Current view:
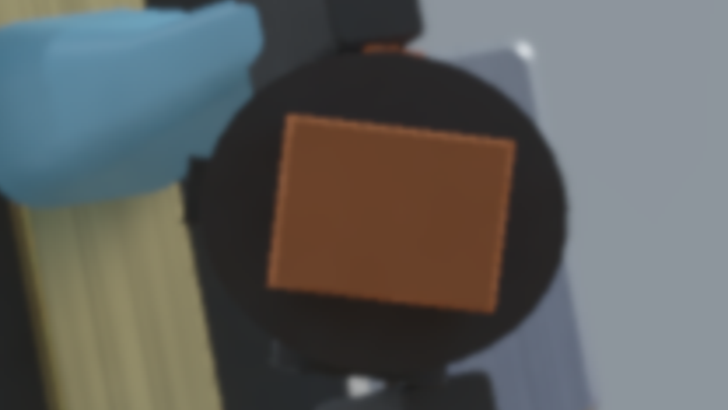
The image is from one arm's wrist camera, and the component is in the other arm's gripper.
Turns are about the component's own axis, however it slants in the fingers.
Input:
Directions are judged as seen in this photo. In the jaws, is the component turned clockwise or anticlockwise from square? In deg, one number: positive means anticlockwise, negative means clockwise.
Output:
-17

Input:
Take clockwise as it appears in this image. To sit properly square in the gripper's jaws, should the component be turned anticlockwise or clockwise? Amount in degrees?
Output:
anticlockwise, 17 degrees

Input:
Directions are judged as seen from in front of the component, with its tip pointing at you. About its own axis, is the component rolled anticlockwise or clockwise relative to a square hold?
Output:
clockwise
